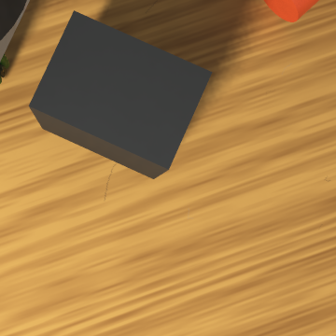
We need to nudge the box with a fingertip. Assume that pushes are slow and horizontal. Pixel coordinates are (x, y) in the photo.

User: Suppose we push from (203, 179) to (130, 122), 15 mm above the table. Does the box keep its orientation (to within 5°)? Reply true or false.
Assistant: true
